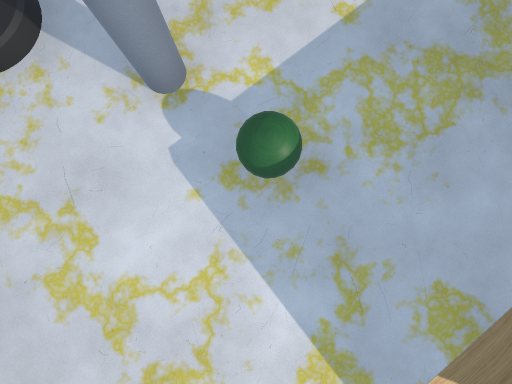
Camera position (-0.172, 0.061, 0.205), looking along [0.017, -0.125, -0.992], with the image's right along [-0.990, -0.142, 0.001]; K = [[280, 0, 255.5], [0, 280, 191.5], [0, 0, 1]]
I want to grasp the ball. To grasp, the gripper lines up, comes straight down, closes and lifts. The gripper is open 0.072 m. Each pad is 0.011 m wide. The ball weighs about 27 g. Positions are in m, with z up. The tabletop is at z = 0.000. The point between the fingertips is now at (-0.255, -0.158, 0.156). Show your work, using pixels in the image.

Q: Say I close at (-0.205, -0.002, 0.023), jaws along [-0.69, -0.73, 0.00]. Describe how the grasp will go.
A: Open fingertips: (276, 174) and (358, 109)
Their height above the table: 0.023 m
Way in: a finger hits the ball at (270, 162).
Answer: A finger hits the ball on the way in.
